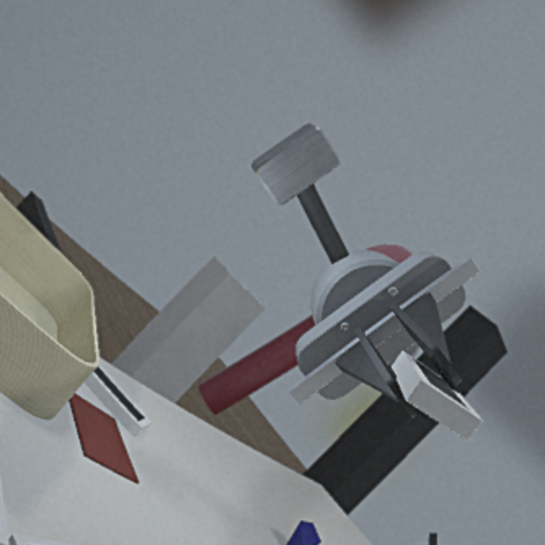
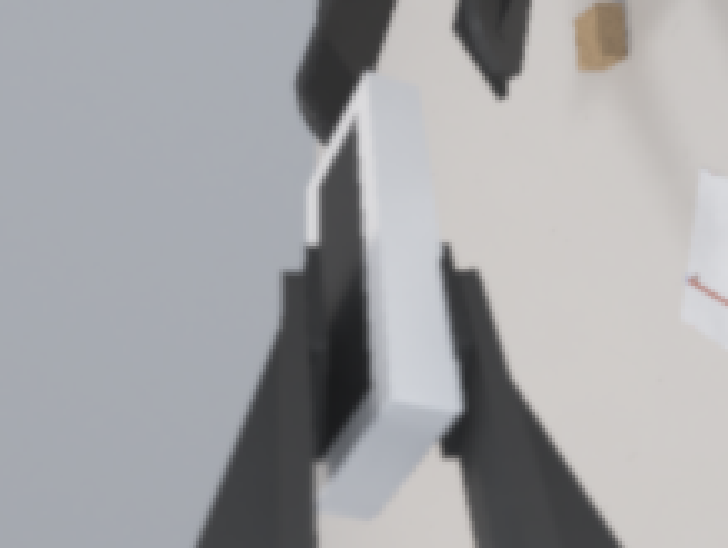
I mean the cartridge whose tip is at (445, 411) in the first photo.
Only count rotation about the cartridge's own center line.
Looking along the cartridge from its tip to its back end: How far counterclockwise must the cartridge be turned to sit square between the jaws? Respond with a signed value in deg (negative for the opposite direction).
-19
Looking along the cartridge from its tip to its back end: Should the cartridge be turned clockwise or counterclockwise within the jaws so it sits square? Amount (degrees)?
19 degrees clockwise
